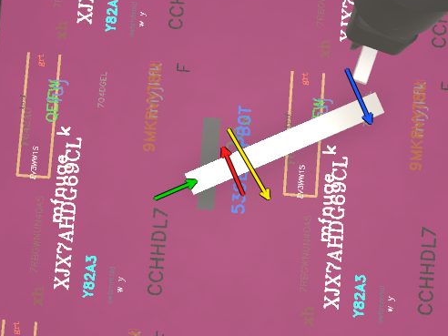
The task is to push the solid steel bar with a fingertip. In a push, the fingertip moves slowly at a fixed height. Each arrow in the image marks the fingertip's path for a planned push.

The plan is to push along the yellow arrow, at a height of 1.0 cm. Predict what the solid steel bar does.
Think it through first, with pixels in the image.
The push goes from (228, 129) to (268, 198).
In the image, it goes mostly down.
The center of mass is at (284, 143).
The push's line passes left of the center of mass.
Pushing down, left of the center of mass, turns it counterclockwise.
Answer: It slides, and turns counterclockwise by about 30° (seen from above).
